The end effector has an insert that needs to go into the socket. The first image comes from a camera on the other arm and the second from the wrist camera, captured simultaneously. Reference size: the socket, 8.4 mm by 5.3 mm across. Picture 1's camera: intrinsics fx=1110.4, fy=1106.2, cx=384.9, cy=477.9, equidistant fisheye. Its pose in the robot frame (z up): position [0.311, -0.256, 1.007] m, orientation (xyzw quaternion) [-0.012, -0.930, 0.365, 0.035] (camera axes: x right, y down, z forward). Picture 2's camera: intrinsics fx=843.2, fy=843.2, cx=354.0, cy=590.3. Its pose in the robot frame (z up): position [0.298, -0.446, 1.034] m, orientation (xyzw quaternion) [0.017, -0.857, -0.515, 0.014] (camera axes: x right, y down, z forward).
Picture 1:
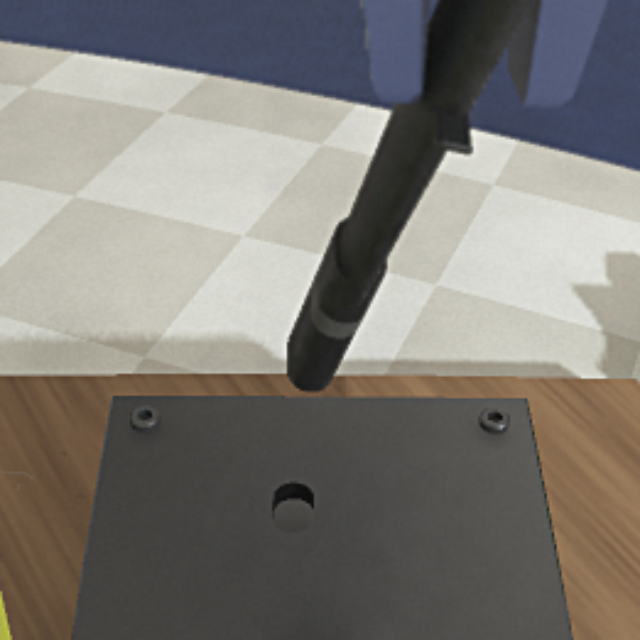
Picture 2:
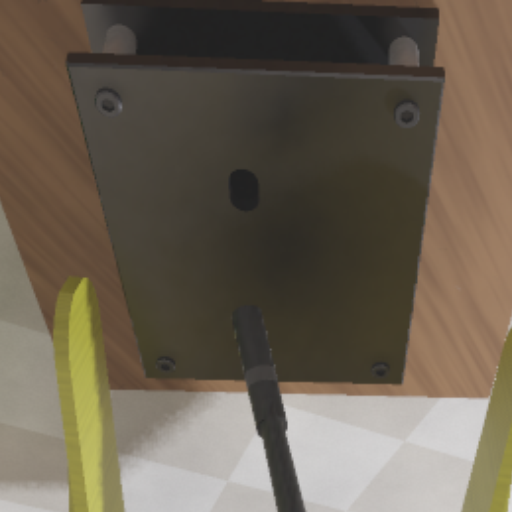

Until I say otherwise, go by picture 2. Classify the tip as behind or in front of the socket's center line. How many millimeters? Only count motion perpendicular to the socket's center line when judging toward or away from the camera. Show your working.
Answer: Picture 2: tip at (246, 318), socket at (243, 190)
Picture 1: tip at (308, 361), socket at (293, 507)
Let g be the gap along the axis, d the offset away from picture 2's camera, and s the offset to the right in picture 2
s ≈ 2.2 mm
In picture 2 it looks 18.8 mm out along the axis: 0.6 g + 0.8 d - 0.01 s = 18.8
In picture 1 it looks 15.4 mm out along the axis: 0.66 g - 0.74 d - 0.11 s = 15.4
Solving: g = 27.2 mm, d = 3.1 mm
Answer: behind, 3.1 mm
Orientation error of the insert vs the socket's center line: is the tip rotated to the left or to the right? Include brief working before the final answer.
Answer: Tip at (246, 318)
30 mm back along its center line: (286, 487)
If it were straight, that would be at (236, 466)
The difference has a component of 53.3 px to the right
At about 6.6 px/mm, that's 53.3 / 6.6 = 8.1 mm
Its back end leans asin(8.1 / 30) = 16° that way, so its tip points to the left
Answer: left
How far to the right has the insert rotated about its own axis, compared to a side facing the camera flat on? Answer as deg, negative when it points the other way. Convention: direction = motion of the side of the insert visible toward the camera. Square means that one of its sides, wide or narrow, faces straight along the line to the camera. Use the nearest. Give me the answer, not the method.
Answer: 3
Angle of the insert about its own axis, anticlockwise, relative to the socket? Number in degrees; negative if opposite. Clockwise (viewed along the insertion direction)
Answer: 2
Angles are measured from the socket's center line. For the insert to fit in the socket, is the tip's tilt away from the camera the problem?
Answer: No
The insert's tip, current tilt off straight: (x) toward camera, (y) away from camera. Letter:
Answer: x
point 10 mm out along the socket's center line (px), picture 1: (293, 451)
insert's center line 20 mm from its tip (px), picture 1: (362, 247)
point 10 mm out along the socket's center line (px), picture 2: (240, 229)
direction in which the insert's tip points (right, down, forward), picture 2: [-0.23, -0.95, 0.19]
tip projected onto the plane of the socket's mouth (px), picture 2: (255, 207)
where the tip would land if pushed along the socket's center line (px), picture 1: (307, 527)
